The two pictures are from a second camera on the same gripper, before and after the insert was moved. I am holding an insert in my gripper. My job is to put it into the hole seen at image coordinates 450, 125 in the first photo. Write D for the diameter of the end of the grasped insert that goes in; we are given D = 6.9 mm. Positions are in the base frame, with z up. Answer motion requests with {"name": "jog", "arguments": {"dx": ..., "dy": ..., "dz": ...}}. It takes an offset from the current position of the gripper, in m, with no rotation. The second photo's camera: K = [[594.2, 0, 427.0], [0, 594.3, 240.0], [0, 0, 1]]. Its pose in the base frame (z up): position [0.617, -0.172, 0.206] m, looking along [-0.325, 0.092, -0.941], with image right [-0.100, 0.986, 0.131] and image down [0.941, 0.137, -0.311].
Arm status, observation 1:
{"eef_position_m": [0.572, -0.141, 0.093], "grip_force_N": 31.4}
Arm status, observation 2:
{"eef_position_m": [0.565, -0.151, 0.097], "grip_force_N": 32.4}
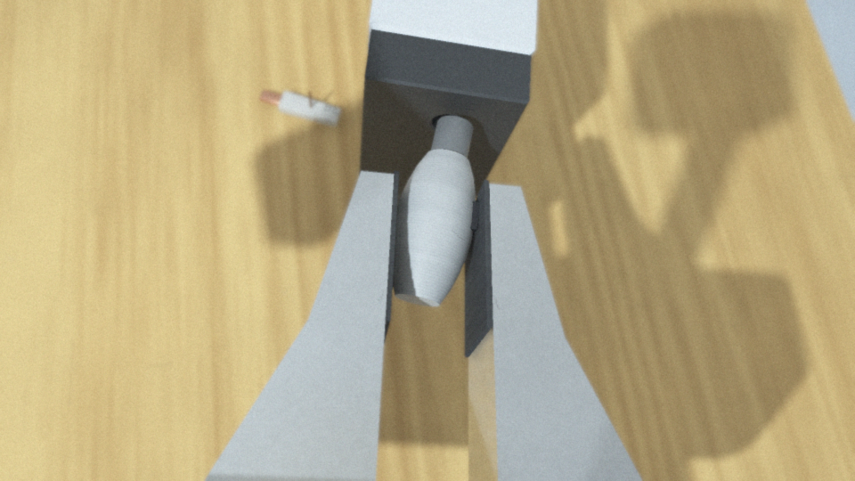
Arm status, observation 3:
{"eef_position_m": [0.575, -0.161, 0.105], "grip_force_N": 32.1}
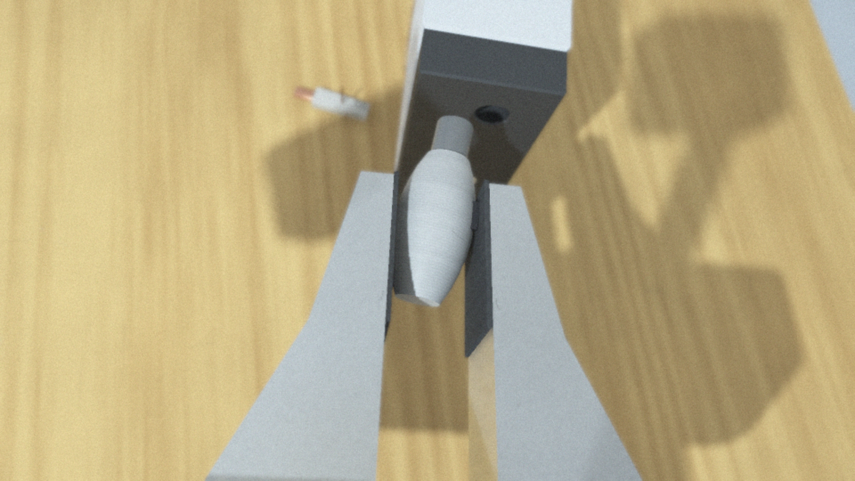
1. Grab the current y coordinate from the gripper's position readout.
-0.161
